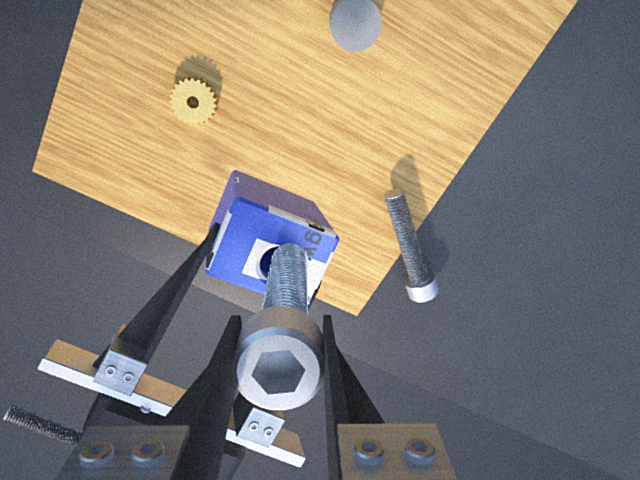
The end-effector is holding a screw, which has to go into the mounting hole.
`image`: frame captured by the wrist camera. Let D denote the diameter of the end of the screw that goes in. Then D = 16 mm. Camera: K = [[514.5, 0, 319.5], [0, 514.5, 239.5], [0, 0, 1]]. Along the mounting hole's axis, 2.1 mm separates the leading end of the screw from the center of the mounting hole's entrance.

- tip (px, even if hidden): [290, 259]
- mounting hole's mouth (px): [279, 265]
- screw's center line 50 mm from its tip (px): [285, 303]
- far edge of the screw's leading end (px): [294, 274]
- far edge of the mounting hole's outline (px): [285, 282]
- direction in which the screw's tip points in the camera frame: [-0.02, -0.27, 0.96]
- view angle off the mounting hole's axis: 22°
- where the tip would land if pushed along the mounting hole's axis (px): [289, 257]
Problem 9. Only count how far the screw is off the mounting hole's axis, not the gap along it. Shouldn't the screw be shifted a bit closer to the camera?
No
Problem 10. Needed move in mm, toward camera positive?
-2.2 mm
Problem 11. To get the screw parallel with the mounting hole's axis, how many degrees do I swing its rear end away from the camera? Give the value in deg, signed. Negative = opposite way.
+5
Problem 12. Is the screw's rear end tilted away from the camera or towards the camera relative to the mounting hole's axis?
towards
